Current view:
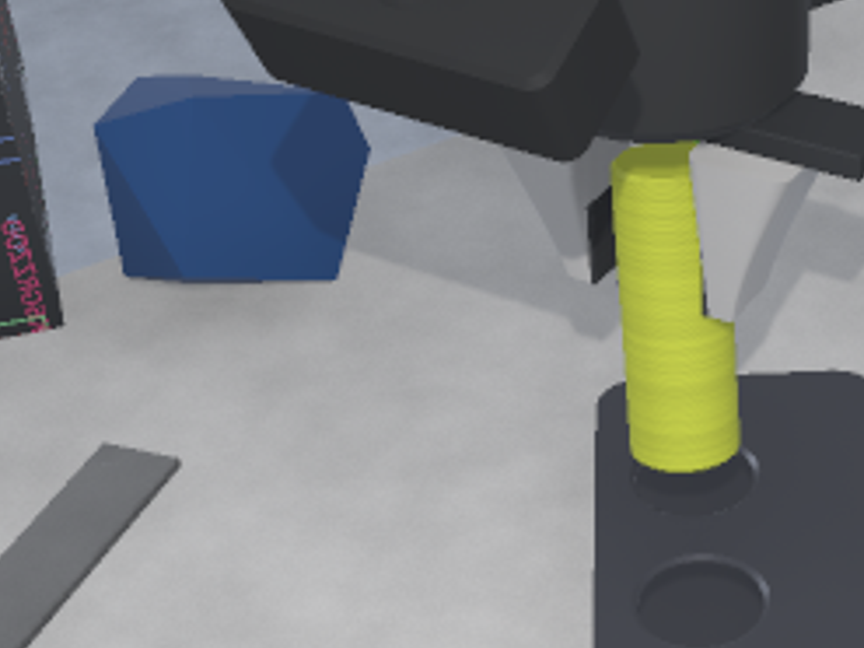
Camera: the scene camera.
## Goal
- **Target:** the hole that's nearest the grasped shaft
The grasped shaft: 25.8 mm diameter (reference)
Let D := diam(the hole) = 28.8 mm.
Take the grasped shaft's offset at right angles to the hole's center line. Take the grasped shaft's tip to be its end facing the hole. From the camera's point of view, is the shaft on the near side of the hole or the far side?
The near side.
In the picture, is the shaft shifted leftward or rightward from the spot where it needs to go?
It's shifted leftward.
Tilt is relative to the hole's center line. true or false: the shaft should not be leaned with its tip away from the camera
false
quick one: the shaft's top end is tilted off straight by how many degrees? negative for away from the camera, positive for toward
-11°
